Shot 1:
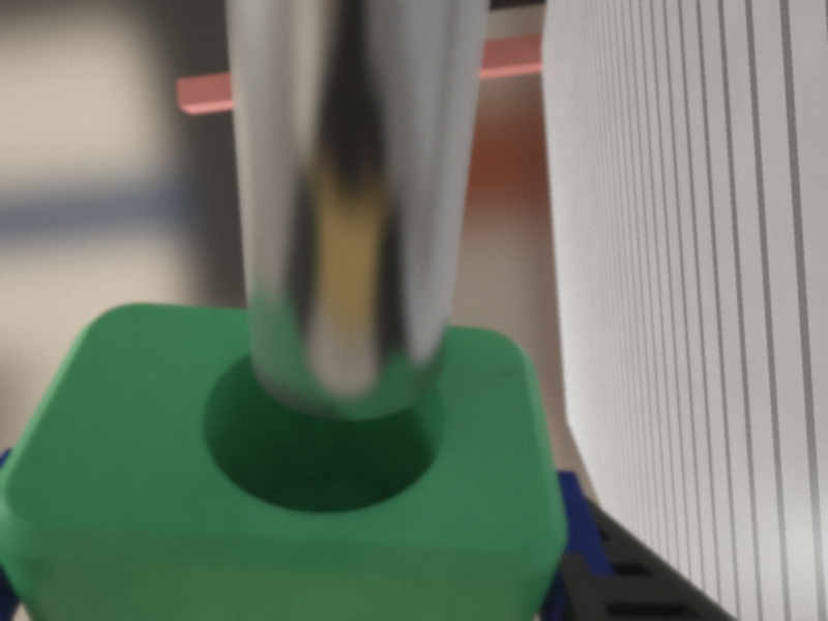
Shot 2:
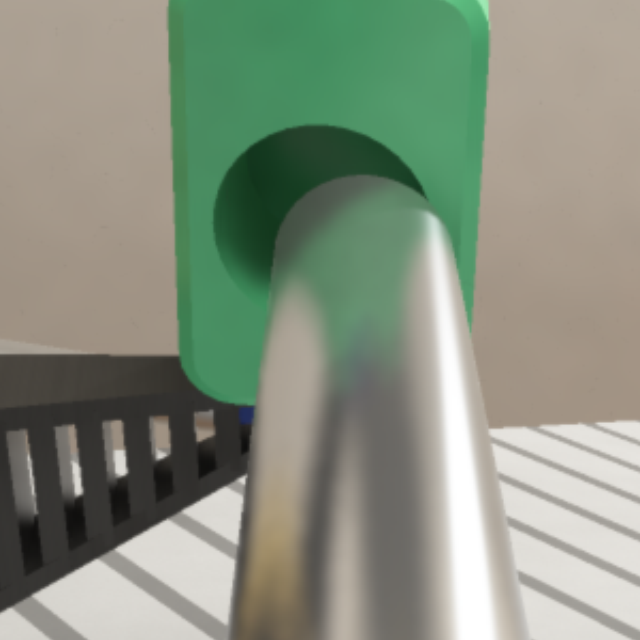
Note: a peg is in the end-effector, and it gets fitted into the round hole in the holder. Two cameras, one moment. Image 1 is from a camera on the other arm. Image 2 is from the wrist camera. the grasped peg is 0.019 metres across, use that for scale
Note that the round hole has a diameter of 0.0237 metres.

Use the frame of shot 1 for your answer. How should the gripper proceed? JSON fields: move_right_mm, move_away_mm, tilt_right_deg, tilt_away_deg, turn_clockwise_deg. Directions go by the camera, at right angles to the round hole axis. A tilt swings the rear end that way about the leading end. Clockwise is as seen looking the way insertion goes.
{"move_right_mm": -2.0, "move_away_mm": -4.4, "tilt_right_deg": 1, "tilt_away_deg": -4, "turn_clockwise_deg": 0}

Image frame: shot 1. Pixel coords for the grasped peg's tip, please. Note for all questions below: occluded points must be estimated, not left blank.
[348, 368]

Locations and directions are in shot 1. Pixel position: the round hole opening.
[327, 411]

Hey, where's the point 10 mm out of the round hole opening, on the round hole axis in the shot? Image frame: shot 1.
[329, 335]

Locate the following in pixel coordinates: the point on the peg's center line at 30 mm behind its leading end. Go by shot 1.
[356, 71]

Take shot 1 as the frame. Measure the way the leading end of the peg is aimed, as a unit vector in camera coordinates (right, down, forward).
[-0.07, 0.82, 0.57]

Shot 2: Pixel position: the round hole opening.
[324, 230]

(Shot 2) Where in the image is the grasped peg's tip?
[364, 254]

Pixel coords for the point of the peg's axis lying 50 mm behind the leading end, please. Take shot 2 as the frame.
[372, 464]

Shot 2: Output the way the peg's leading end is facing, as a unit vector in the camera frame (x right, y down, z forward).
[-0.19, -0.44, 0.88]

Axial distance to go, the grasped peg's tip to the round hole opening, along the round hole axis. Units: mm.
2 mm

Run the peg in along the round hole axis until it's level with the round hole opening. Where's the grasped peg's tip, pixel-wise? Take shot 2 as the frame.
[365, 249]

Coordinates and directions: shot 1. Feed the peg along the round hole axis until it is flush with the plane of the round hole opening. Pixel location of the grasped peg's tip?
[348, 381]

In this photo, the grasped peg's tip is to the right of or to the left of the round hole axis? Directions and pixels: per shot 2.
Right

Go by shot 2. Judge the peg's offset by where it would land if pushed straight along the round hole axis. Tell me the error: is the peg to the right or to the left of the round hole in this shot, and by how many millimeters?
To the right, 5 millimeters
